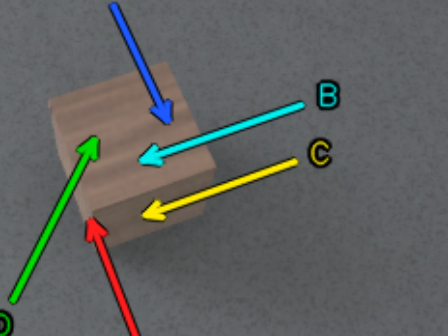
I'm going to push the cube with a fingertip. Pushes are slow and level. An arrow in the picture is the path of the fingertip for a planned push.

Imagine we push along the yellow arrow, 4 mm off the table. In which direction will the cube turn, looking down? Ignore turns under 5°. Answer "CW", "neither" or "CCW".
CW
